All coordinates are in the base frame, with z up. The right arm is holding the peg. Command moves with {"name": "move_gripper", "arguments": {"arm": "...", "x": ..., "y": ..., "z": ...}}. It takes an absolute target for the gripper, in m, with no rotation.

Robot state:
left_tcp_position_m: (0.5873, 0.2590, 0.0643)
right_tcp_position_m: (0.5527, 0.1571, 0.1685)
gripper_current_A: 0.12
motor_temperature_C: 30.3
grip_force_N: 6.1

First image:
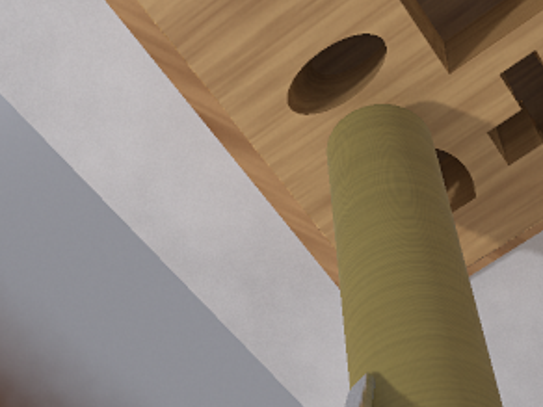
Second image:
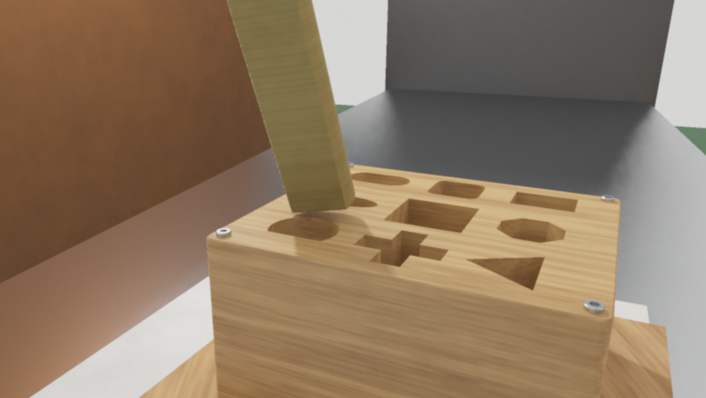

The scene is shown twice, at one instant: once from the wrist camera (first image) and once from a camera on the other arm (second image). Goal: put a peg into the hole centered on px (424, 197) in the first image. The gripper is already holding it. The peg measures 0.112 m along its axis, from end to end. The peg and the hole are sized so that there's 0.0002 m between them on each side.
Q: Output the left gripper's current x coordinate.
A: 0.5873 m
